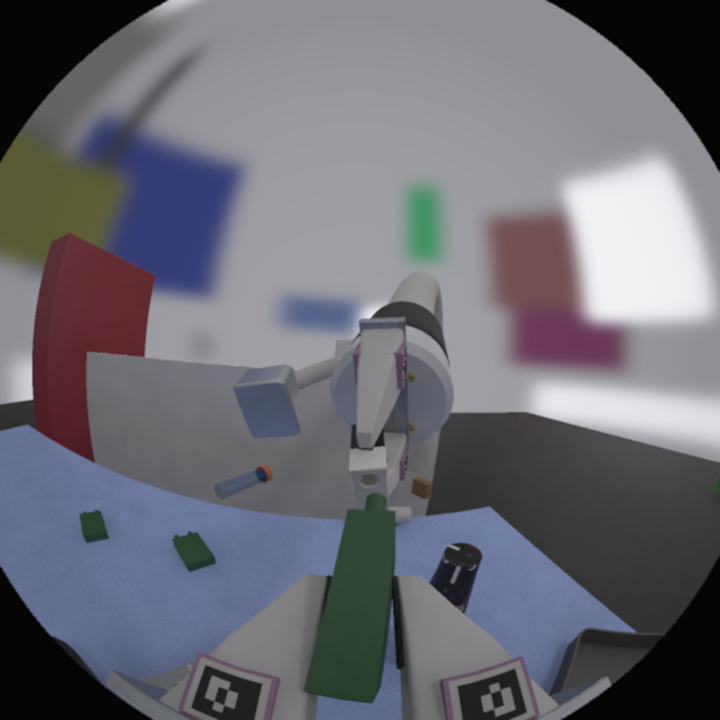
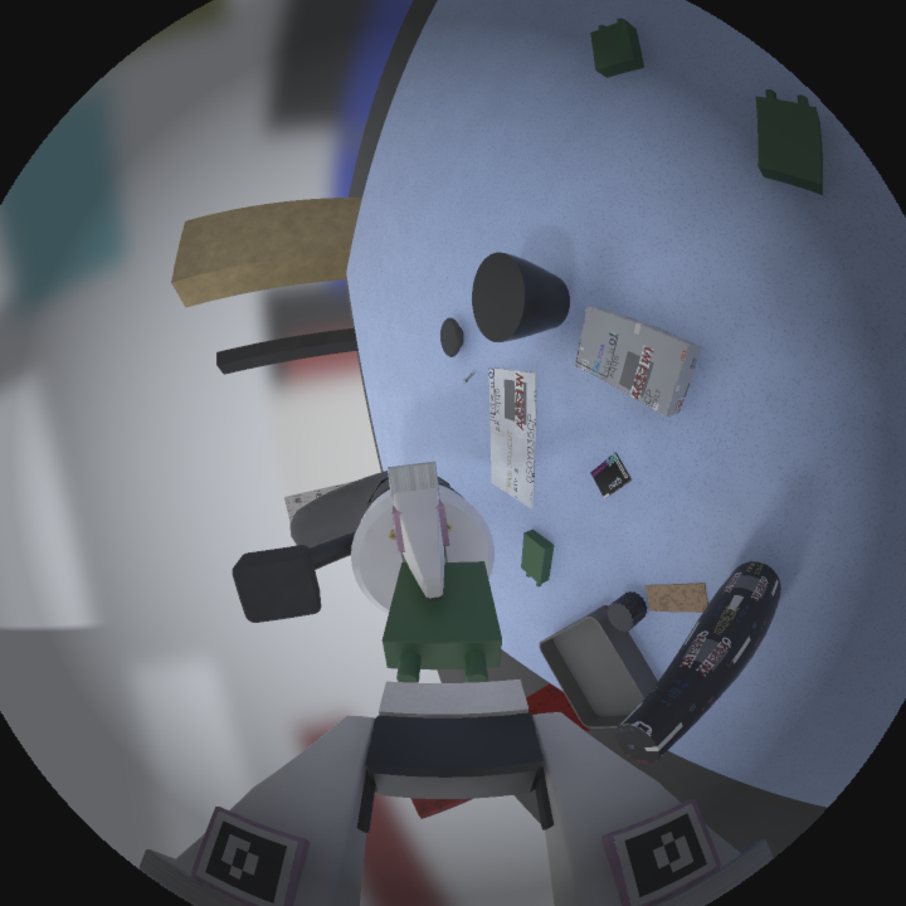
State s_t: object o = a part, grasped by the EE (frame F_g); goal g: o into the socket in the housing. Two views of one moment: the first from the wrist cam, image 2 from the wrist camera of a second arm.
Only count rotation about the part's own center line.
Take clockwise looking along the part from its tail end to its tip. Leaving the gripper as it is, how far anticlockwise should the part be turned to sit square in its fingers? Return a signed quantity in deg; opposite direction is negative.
-6
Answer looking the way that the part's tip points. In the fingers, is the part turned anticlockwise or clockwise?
Anticlockwise
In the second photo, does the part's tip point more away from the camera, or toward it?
Toward
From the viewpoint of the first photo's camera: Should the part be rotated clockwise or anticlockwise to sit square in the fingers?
Clockwise
